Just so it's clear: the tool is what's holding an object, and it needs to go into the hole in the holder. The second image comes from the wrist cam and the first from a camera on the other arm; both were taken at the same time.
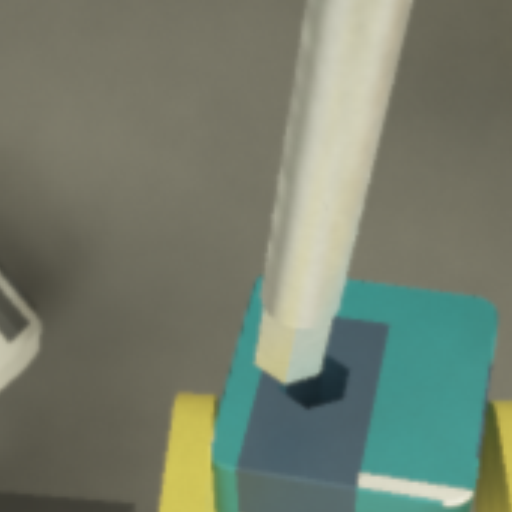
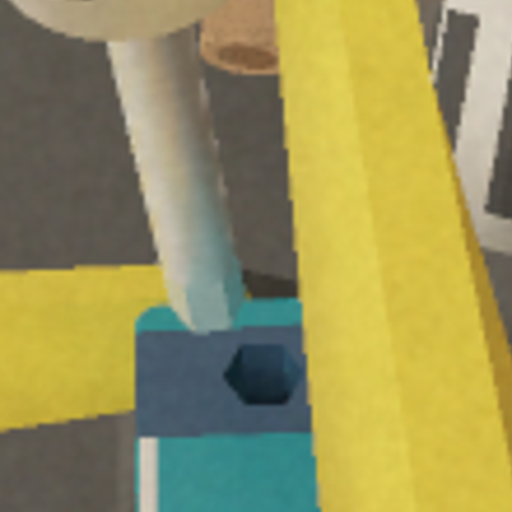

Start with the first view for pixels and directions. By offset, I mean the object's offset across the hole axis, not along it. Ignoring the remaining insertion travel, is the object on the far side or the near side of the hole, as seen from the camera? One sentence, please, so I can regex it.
It is on the near side.
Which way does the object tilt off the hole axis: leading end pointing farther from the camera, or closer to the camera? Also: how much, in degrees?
farther, 3°
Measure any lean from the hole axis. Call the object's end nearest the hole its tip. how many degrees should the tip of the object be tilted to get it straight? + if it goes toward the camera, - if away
+3°
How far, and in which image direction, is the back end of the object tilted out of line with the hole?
7° to the right
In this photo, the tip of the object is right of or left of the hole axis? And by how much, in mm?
left, 3 mm
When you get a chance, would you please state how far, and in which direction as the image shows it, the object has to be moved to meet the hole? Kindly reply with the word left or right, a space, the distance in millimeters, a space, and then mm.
right 3 mm
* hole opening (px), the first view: (314, 379)
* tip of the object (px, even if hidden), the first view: (288, 356)
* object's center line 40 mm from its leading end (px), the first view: (347, 61)
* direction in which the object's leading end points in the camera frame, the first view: [-0.08, 0.52, 0.85]
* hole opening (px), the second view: (263, 374)
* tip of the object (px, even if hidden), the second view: (208, 304)
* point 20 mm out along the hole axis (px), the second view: (247, 252)
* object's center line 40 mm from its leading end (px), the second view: (159, 77)
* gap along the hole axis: 10 mm
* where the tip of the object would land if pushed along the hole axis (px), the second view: (217, 361)
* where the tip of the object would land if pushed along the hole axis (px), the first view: (289, 410)
